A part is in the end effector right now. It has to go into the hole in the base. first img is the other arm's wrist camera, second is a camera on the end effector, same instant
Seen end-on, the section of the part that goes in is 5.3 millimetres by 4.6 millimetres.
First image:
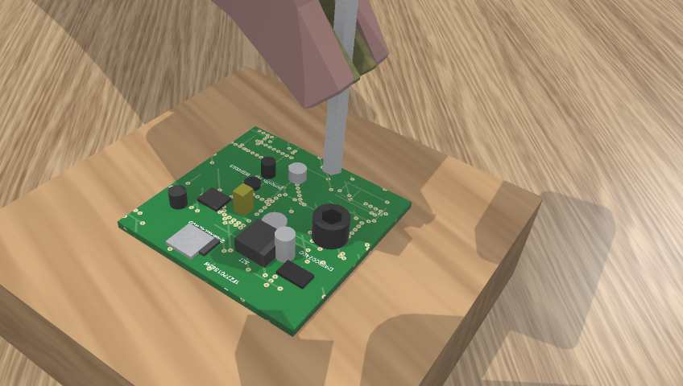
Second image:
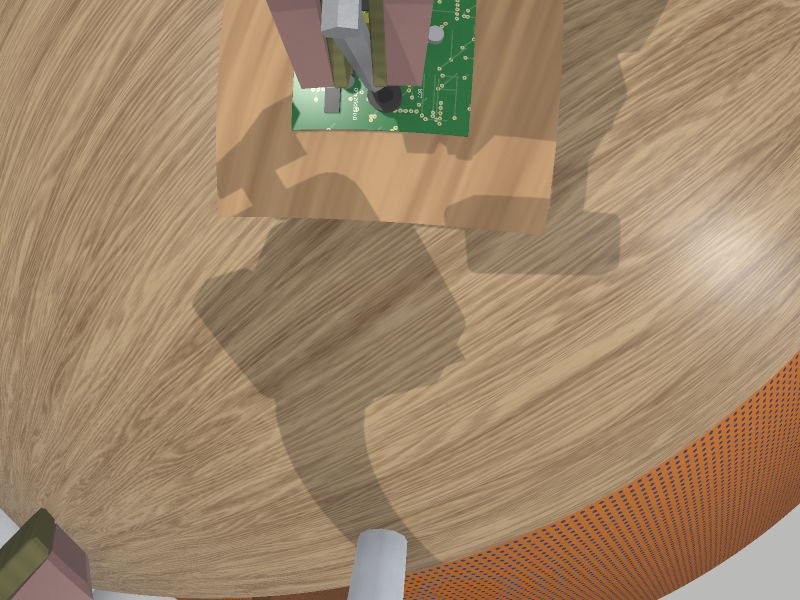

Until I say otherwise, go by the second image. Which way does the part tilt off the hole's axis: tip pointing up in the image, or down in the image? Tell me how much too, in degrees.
down, 1°
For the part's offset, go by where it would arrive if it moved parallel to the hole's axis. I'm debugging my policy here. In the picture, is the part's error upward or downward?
Upward
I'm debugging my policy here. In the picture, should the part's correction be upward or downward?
Downward
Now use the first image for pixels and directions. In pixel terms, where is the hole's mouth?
[331, 216]
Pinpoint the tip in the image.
[331, 169]
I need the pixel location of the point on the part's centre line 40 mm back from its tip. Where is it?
[345, 15]
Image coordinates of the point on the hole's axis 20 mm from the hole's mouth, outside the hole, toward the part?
[337, 157]
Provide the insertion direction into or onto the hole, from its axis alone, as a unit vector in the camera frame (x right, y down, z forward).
[-0.08, 0.74, 0.67]
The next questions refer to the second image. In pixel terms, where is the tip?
[374, 83]
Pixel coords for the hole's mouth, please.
[384, 94]
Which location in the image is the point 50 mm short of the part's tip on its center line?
[341, 15]
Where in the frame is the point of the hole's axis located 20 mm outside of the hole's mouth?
[376, 83]
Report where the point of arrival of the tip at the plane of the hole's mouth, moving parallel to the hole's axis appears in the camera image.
[381, 92]
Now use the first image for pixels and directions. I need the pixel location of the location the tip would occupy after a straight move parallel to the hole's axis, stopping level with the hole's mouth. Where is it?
[327, 217]
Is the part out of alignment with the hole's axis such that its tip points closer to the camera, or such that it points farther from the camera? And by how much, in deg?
closer, 2°
